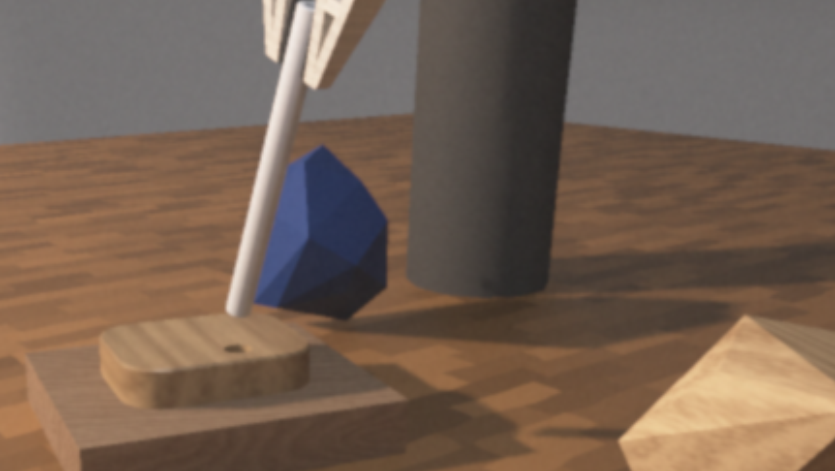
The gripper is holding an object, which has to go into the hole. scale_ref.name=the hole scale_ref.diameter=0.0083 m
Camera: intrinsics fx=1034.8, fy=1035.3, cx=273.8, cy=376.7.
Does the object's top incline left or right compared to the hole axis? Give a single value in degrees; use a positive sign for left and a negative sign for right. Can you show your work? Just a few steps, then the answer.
Bottom at (238, 310)
50 mm back along its center line: (276, 154)
If it were straight, that would be at (237, 135)
The difference has a component of 38.5 px right
At about 3.71 px/mm, that's 38.5 / 3.71 = 10.4 mm
Its top leans asin(10.4 / 50) = 12° that way, so its bottom points left
Final answer: -12
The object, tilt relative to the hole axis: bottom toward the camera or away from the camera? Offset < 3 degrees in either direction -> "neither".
Away
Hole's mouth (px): (237, 348)
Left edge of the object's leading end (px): (226, 308)
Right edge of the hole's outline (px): (251, 348)
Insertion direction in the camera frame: [0.00, 0.94, 0.34]
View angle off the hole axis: 72 degrees
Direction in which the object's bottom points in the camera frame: [-0.22, 0.78, 0.58]
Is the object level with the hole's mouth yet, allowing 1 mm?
No
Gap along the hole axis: 11.1 mm
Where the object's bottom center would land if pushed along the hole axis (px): (239, 346)
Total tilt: 21 degrees
